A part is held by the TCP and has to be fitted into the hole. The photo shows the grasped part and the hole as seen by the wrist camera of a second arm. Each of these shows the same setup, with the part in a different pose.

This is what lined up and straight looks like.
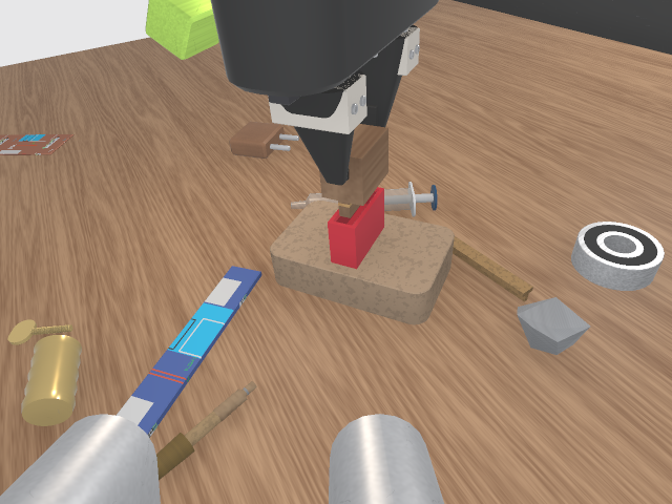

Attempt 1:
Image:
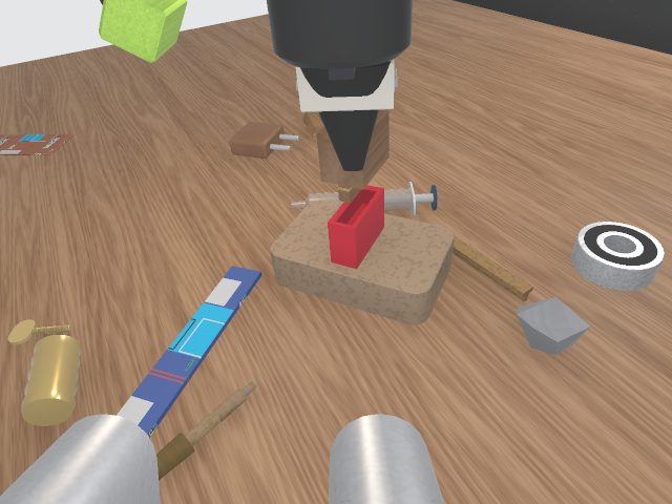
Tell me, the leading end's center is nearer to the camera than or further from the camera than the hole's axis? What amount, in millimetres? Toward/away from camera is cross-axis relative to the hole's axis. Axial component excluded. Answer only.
0.4 mm further

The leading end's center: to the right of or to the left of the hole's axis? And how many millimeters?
0.4 mm right
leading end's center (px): (357, 187)
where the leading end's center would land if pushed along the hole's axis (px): (357, 204)
